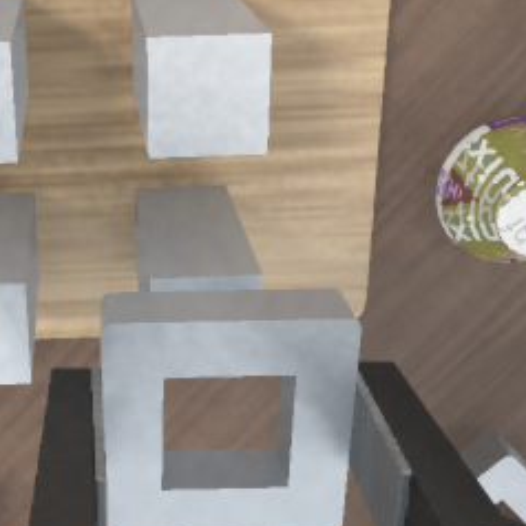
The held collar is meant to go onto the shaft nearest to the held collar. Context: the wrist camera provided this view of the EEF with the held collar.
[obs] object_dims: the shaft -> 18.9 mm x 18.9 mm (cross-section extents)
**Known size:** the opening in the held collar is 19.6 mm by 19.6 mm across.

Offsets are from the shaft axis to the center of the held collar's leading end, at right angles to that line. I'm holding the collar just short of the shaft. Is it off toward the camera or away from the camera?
It's off away from the camera.
